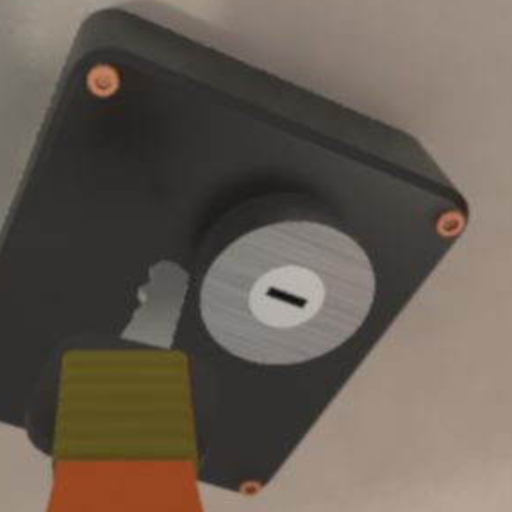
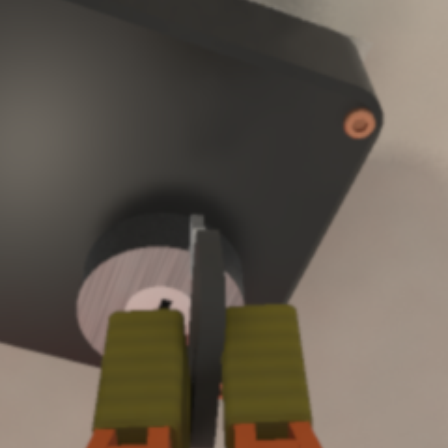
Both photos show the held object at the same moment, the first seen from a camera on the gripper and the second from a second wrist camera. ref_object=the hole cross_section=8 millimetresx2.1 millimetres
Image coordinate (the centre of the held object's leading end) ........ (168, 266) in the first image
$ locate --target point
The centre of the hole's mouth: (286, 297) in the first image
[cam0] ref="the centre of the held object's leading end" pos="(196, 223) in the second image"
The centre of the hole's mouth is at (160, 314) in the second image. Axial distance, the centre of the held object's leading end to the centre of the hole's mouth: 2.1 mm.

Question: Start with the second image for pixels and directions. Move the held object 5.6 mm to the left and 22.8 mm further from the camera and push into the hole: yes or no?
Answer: No. Swing the held object's rear end 12 deg further from the camera, pivoting on its leading end. Turn it 16 deg clockwise, as seen from its rear end. Then make that move, and push it straight in.
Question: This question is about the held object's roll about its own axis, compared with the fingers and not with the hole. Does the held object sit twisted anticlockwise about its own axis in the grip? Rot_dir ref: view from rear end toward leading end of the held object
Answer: no
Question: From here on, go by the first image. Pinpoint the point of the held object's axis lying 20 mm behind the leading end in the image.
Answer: (148, 329)
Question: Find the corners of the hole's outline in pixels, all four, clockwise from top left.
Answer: (270, 285), (308, 300), (302, 308), (264, 294)
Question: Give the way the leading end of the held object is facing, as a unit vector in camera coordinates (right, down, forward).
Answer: [0.20, -0.50, 0.84]
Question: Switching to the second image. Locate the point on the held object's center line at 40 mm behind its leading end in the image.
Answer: (204, 346)
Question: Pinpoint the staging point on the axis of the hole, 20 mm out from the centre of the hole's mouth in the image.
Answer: (155, 393)
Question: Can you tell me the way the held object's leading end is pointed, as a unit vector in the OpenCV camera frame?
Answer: [-0.04, -0.36, 0.93]
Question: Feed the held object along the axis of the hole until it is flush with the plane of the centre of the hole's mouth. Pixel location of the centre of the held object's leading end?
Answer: (196, 216)
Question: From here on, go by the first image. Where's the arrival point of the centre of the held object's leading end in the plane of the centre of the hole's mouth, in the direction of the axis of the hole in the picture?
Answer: (168, 260)
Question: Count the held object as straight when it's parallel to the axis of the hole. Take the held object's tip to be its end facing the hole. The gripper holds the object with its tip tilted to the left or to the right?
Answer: The tip is tilted to the right.
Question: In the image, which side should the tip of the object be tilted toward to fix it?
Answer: Left
